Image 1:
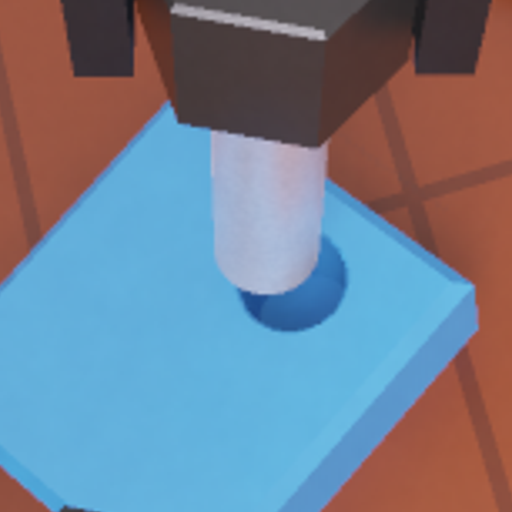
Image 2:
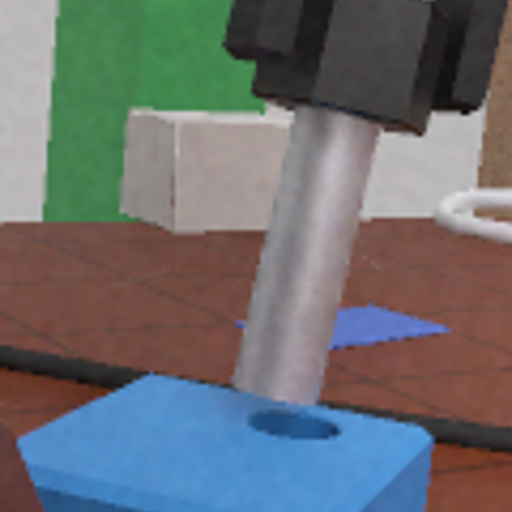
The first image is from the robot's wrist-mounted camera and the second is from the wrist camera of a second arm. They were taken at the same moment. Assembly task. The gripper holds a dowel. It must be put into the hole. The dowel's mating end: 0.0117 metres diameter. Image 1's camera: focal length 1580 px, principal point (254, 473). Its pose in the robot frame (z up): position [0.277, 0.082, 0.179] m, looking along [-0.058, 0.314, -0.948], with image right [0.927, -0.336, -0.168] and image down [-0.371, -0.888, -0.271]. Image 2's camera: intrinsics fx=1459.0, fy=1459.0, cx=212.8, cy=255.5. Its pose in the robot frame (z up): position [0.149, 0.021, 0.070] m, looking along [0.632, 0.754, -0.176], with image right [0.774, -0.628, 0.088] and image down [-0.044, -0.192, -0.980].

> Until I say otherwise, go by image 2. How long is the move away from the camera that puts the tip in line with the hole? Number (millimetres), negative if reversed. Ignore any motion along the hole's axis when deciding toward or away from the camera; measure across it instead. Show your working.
Image 2: tip at (274, 394), hole at (294, 424)
Image 1: tip at (266, 247), hole at (292, 279)
Let g be the gap along the axis, d the offset away from image 2's camera, and s the offset to the right in image 2
s ≈ -3.1 mm
In image 2 it looks 3.7 mm out along the axis: 0.96 g + 0.28 d = 3.7
In image 1 it looks -1.4 mm across the axis (right is positive): 0.67 d + 0.74 s = -1.4
Solving: g = 3.5 mm, d = 1.3 mm
=> -1.3

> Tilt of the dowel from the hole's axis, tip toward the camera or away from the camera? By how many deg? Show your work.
If it were straight, the dowel would be seen about 75° from end-on
It's seen about 83° from end-on
Its back end leans 83 - 75 = 8° away from the camera, so its tip points toward the camera
=> Toward, 8°

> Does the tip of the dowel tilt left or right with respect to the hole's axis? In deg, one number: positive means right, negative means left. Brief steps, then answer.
Tip at (274, 394)
50 mm back along its center line: (358, 27)
If it were straight, that would be at (311, 16)
The difference has a component of 48.4 px right
At about 7.72 px/mm, that's 48.4 / 7.72 = 6.3 mm
Its back end leans asin(6.3 / 50) = 7° that way, so its tip points left
=> -7

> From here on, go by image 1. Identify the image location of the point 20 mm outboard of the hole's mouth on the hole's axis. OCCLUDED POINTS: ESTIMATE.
(263, 201)

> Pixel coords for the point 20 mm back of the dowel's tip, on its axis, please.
(269, 149)

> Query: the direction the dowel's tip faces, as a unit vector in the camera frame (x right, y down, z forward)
[-0.01, 0.35, 0.94]

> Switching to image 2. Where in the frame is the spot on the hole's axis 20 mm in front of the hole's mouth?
(309, 277)

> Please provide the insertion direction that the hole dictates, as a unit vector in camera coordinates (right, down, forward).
[-0.09, 0.98, 0.18]

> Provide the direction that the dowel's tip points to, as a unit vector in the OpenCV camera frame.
[-0.22, 0.97, 0.04]

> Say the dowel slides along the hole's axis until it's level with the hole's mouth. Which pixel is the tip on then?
(271, 419)

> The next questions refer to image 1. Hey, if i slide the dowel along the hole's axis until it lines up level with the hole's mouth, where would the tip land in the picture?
(271, 260)
